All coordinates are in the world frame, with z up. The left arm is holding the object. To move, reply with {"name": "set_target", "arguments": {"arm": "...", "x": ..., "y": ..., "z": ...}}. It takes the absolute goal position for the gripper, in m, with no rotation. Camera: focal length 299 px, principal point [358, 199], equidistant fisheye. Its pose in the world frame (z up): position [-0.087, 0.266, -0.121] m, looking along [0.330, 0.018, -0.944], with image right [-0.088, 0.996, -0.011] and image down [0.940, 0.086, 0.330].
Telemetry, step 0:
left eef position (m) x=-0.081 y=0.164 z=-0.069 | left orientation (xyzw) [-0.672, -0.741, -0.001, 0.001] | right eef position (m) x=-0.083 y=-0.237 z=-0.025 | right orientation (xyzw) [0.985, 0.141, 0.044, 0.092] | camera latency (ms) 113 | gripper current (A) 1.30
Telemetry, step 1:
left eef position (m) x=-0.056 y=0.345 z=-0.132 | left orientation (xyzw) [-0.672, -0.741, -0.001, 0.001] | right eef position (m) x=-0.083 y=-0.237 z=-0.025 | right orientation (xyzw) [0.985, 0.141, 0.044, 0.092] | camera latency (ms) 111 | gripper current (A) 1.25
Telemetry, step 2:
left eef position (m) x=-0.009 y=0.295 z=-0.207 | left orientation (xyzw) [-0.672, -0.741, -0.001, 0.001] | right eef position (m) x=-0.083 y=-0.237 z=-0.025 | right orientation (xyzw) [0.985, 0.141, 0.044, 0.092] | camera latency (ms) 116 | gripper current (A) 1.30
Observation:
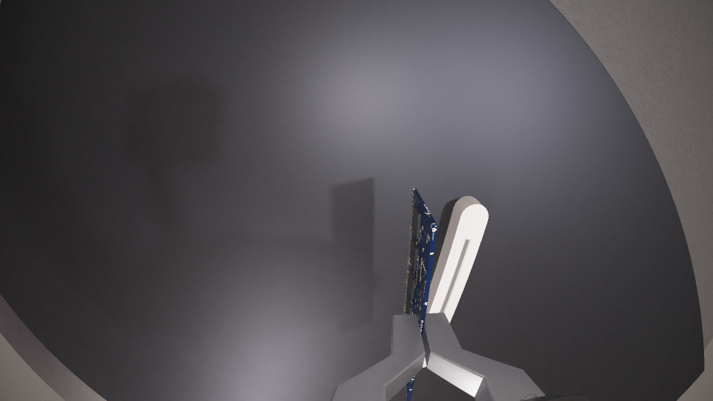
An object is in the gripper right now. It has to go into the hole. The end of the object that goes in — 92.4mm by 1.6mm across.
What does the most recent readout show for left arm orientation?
[-0.672, -0.741, -0.001, 0.001]
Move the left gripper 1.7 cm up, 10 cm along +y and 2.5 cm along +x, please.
{"name": "set_target", "arguments": {"arm": "left", "x": 0.016, "y": 0.395, "z": -0.190}}
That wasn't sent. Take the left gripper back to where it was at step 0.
{"name": "set_target", "arguments": {"arm": "left", "x": -0.081, "y": 0.164, "z": -0.069}}
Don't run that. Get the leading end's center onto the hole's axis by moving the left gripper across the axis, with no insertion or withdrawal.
{"name": "set_target", "arguments": {"arm": "left", "x": 0.022, "y": 0.324, "z": -0.207}}
